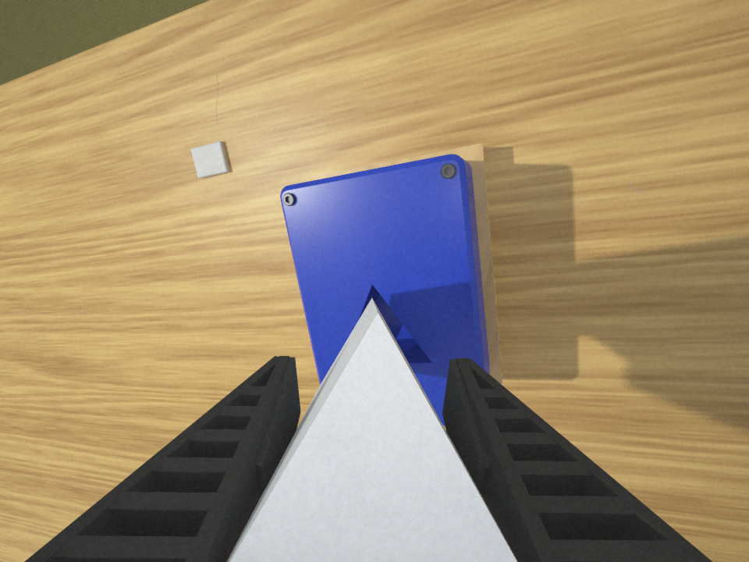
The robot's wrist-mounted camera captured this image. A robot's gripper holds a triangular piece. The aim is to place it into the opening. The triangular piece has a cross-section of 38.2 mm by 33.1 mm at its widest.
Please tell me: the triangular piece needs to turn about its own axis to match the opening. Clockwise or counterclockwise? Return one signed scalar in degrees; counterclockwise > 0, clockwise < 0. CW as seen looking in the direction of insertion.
8

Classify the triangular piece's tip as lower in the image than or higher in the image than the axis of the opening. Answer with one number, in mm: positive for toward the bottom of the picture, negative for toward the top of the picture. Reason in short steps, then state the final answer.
Leading end at (371, 357), opening at (380, 337)
Gap along the axis ≈ 14.2 mm
Pushed straight in, it lands at (381, 341)
Its miss has a component of 3.4 px toward the bottom of the picture
Scale that way ≈ 2.25 px/mm
Offset = 3.4 / 2.25 = 1.5 mm
=> 1.5

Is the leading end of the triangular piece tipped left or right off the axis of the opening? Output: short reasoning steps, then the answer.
Leading end at (371, 357)
50 mm back along its center line: (372, 396)
If it were straight, that would be at (309, 449)
The difference has a component of 58.6 px right
At about 3.97 px/mm, that's 58.6 / 3.97 = 14.8 mm
Its tail end leans asin(14.8 / 50) = 17° that way, so its leading end points left
=> left

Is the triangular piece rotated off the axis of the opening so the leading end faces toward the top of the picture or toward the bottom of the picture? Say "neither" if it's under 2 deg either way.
down

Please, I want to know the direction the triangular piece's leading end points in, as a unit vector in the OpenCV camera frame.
[-0.01, 0.02, 1.00]

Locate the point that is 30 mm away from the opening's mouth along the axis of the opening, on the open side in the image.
(355, 374)

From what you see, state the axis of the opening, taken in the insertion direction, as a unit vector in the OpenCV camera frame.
[0.30, -0.27, 0.91]

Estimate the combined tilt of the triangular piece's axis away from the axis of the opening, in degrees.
25 deg
